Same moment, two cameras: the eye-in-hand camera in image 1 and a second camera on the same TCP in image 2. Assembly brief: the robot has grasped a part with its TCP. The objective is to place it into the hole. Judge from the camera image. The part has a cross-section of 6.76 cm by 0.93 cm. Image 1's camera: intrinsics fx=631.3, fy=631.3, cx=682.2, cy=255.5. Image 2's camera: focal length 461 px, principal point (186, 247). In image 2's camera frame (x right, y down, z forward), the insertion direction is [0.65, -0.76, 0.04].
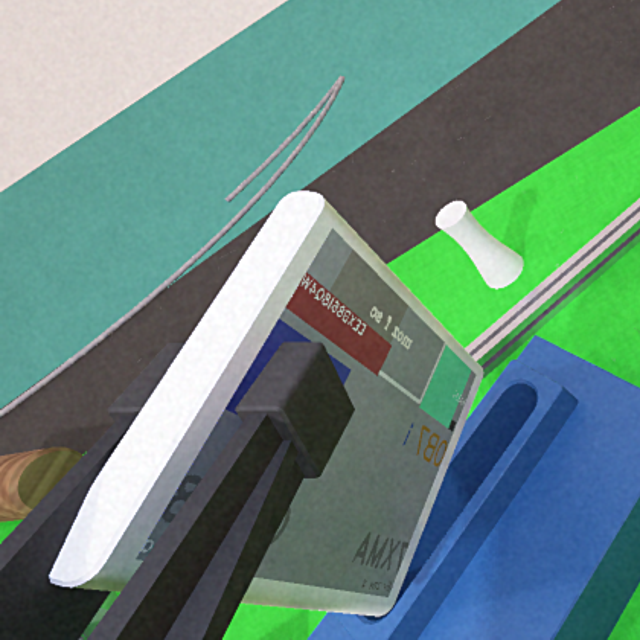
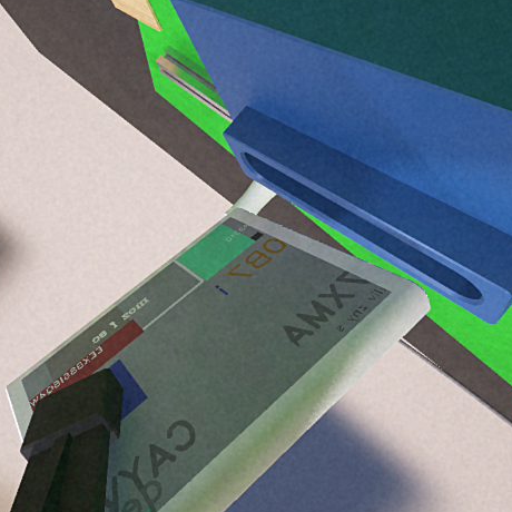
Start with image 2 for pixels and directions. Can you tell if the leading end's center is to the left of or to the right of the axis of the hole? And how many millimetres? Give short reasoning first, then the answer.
Leading end at (313, 248), hole at (342, 218)
Gap along the axis ≈ 11.0 mm
Pushed straight in, it lands at (340, 217)
Its miss has a component of 2.6 px to the left
Scale that way ≈ 3.85 px/mm
Offset = 2.6 / 3.85 = 0.7 mm
Answer: 0.7 mm left
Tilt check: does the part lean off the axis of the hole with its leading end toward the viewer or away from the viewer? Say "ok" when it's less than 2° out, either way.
away
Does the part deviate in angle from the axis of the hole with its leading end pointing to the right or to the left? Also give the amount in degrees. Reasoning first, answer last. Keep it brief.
Leading end at (313, 248)
50 mm back along its center line: (166, 373)
If it were straight, that would be at (190, 393)
The difference has a component of 29.5 px to the left
At about 4.06 px/mm, that's 29.5 / 4.06 = 7.3 mm
Its tail end leans asin(7.3 / 50) = 8° that way, so its leading end points to the right
Answer: 8° right
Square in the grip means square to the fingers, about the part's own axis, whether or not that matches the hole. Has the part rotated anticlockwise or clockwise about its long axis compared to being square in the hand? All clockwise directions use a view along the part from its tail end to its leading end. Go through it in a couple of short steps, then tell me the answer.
Across its leading end, its midline runs from (309, 237) to (317, 259)
Square in the fingers, that would run from (307, 236) to (319, 260)
So it's rolled about 12° clockwise
Answer: clockwise
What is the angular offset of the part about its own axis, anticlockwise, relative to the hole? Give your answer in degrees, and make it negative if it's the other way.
20
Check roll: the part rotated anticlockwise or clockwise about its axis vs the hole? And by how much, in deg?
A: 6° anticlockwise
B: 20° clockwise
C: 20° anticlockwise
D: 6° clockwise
C
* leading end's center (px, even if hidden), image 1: (428, 477)
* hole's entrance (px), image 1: (450, 490)
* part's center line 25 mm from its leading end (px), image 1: (384, 453)
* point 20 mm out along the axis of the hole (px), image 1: (404, 467)
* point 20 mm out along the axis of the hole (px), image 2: (293, 276)
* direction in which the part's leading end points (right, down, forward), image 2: [0.77, -0.60, 0.23]
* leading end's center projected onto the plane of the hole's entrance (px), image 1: (452, 489)
